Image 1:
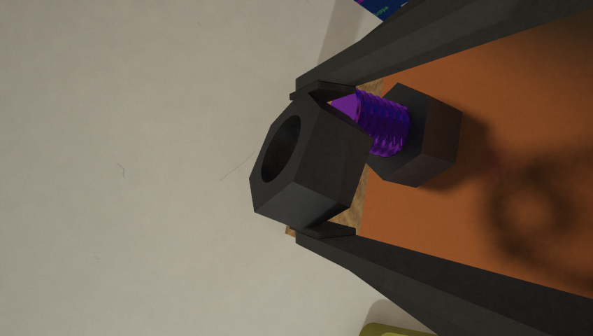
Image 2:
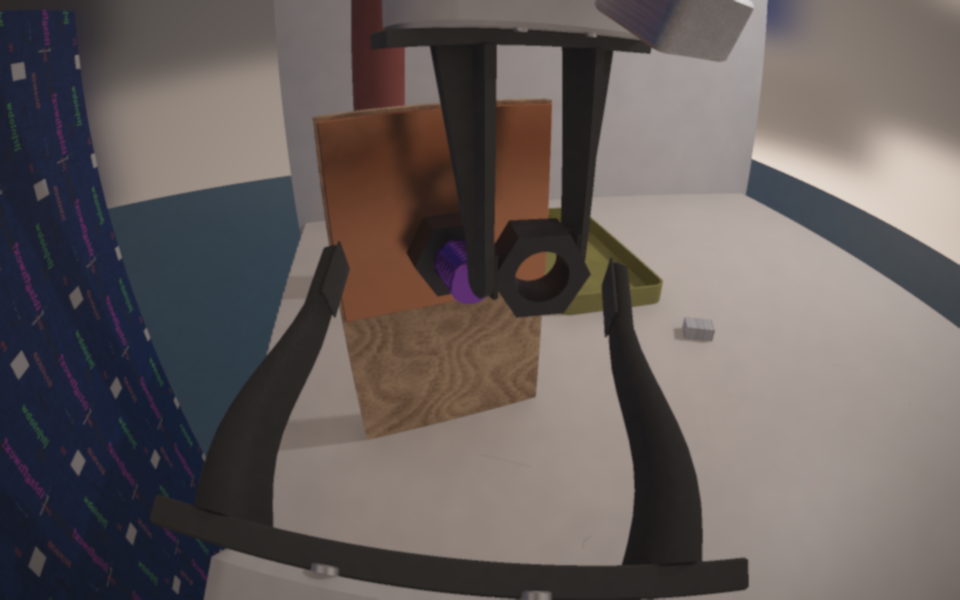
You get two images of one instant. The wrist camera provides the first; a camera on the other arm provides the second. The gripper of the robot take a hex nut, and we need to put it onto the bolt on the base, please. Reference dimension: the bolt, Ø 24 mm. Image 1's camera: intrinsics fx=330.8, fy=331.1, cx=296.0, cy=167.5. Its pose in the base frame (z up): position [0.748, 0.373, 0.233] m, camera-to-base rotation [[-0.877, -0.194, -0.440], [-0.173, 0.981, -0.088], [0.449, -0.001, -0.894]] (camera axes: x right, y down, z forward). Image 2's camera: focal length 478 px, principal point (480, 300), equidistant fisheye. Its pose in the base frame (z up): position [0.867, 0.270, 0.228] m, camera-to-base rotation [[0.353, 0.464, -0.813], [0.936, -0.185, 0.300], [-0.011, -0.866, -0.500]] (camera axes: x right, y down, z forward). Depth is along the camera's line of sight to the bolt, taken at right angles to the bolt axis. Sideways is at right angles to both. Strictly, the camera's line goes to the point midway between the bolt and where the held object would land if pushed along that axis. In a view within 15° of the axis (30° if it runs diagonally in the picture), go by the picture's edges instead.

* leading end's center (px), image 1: (329, 172)
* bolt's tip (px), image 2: (473, 283)
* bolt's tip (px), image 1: (340, 114)
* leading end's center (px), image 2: (531, 257)
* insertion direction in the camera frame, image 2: [-0.35, -0.46, 0.81]
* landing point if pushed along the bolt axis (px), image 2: (523, 250)
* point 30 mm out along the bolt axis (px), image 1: (272, 92)

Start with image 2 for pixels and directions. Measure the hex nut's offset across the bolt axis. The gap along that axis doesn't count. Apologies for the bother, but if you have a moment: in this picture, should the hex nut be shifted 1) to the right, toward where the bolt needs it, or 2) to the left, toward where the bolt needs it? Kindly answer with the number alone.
2
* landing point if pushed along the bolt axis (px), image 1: (349, 177)
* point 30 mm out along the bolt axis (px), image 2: (497, 314)
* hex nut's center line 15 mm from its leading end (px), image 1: (293, 155)
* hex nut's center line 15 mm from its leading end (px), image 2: (539, 272)
